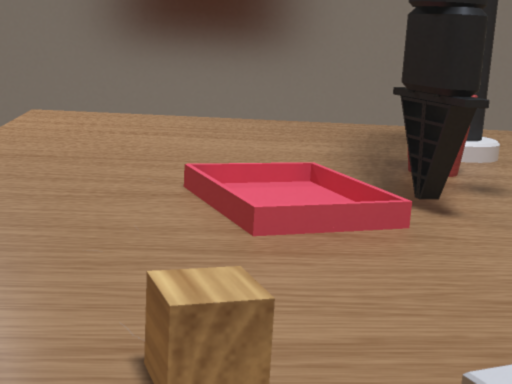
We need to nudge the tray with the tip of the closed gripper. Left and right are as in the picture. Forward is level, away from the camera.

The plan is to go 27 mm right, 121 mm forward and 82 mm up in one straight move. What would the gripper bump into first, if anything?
Nothing
